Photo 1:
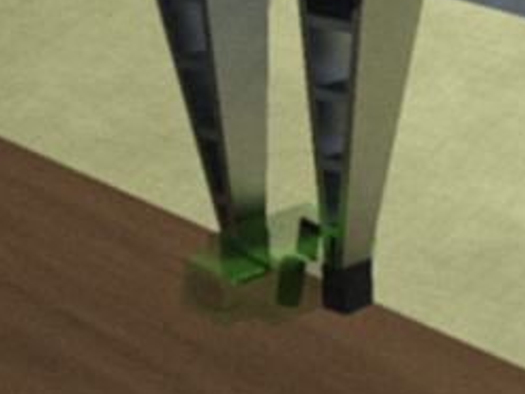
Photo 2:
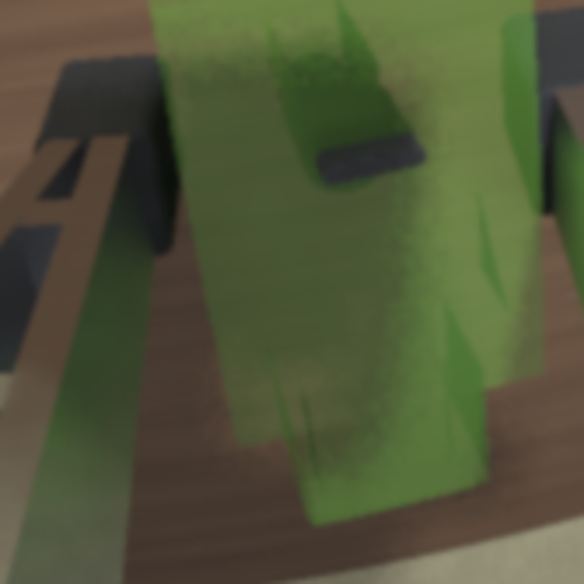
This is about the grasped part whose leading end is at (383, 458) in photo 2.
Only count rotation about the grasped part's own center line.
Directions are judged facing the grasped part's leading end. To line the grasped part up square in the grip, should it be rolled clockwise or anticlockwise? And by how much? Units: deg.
Anticlockwise, 10°

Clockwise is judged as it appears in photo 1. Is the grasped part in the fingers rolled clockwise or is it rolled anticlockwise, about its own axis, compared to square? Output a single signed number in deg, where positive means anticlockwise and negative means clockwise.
-10

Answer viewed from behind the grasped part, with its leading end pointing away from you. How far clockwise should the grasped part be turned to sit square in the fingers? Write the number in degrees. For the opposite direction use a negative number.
10
